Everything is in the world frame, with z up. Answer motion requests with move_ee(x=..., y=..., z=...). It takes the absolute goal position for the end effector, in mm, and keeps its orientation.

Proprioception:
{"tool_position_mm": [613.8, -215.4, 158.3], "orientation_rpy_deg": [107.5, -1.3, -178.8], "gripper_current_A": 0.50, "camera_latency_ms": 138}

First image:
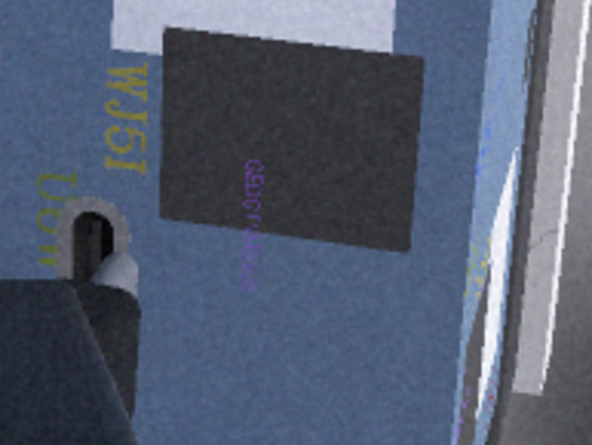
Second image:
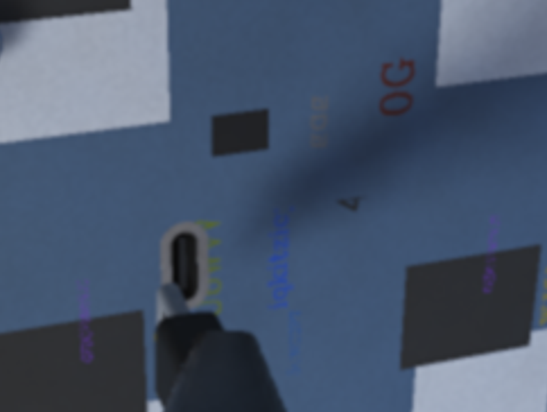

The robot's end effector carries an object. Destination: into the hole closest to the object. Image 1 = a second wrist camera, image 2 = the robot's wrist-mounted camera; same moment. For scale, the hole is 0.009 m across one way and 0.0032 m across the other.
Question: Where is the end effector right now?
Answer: [613.8, -215.4, 158.3]
